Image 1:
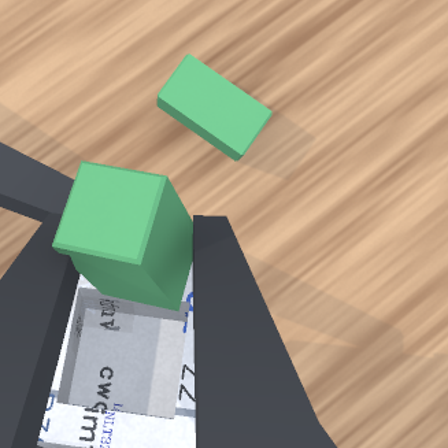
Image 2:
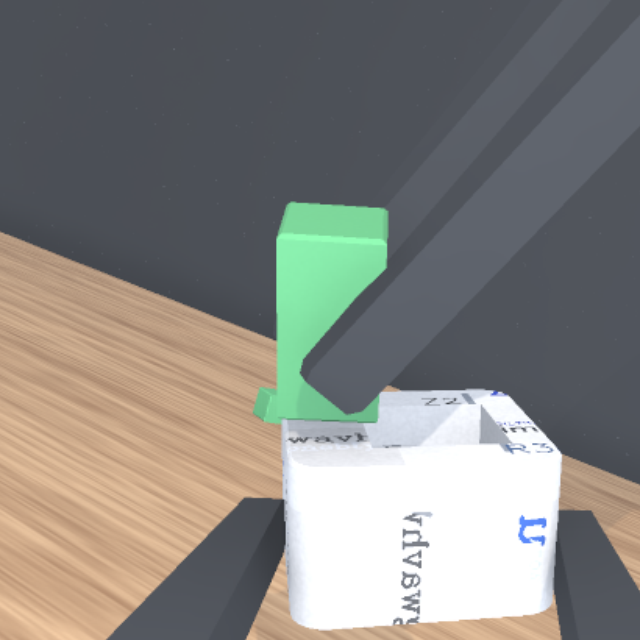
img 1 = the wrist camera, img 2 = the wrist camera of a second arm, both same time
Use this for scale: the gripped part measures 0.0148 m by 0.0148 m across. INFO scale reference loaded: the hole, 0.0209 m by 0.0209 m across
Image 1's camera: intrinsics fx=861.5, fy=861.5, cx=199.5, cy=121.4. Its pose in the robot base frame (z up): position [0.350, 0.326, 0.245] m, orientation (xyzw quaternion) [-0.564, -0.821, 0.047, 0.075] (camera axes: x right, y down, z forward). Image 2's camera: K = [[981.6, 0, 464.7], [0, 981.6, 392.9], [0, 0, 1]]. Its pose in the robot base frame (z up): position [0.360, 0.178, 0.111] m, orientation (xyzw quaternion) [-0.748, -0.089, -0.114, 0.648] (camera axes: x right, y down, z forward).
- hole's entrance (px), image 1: [125, 351]
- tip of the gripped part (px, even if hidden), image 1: [152, 265]
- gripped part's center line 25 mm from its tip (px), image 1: [115, 218]
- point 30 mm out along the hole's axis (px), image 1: [117, 312]
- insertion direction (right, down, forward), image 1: [-0.04, 0.43, 0.90]
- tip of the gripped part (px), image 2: [330, 399]
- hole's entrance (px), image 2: [430, 424]
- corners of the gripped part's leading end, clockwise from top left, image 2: [290, 377], [374, 381], [373, 423], [281, 419]
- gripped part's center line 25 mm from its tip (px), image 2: [334, 245]
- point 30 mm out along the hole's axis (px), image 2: [436, 231]
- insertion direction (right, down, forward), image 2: [-0.03, 0.96, 0.27]
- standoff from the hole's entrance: 3.7 mm
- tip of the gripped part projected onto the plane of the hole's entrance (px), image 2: [330, 422]
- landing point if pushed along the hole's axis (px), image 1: [152, 270]

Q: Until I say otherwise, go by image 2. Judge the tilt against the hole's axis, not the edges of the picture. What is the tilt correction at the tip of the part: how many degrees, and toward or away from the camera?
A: 13° toward the camera

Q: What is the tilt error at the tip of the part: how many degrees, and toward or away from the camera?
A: 13° away from the camera

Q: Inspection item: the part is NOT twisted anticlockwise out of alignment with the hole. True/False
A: True

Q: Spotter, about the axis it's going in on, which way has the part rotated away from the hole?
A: Clockwise

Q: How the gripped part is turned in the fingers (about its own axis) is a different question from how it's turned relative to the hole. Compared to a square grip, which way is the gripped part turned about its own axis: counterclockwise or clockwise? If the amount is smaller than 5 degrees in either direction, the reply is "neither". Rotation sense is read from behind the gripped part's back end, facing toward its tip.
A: clockwise

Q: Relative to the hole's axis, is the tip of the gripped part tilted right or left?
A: left

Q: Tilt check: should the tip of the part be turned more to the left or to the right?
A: right
